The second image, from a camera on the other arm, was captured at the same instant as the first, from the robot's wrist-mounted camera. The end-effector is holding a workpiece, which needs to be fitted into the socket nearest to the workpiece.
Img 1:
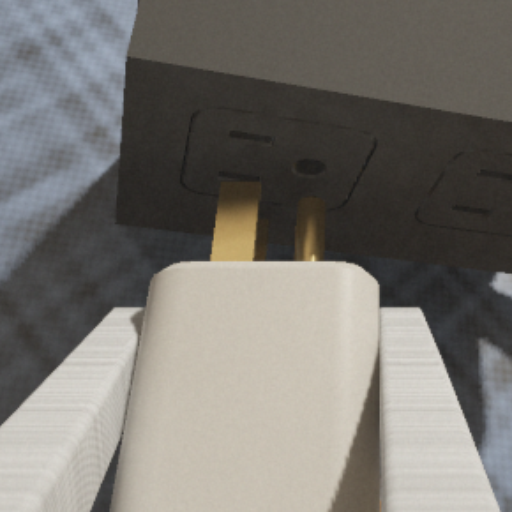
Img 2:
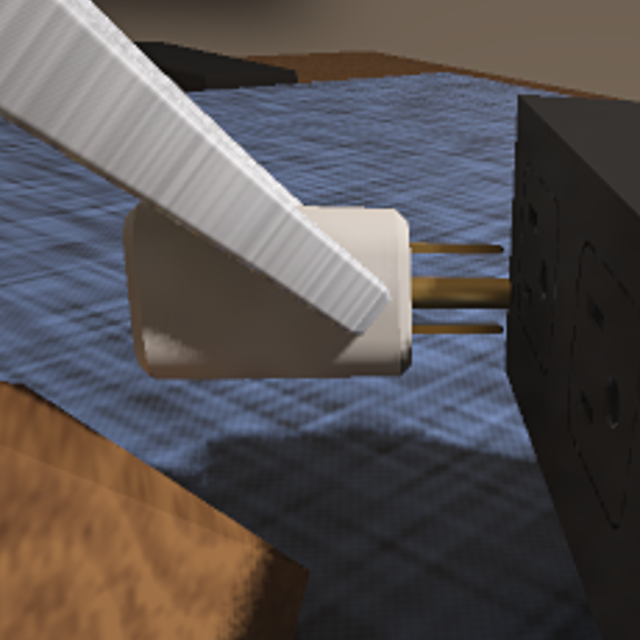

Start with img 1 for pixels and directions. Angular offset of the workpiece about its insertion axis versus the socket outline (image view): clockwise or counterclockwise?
counterclockwise

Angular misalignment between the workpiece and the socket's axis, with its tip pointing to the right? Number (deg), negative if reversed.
0

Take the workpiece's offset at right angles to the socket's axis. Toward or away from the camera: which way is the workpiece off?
Away from the camera

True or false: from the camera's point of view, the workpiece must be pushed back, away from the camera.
False

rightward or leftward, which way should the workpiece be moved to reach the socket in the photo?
leftward
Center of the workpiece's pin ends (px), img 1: [276, 201]
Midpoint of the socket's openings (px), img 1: [275, 163]
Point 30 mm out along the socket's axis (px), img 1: [260, 339]
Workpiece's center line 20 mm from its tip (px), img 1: [267, 316]
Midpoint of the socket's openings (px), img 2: [536, 266]
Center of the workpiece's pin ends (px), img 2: [505, 291]
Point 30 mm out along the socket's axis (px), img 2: [342, 263]
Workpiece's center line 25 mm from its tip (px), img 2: [343, 289]
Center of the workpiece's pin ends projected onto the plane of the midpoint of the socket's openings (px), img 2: [536, 291]
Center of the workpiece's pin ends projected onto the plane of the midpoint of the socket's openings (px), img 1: [279, 175]
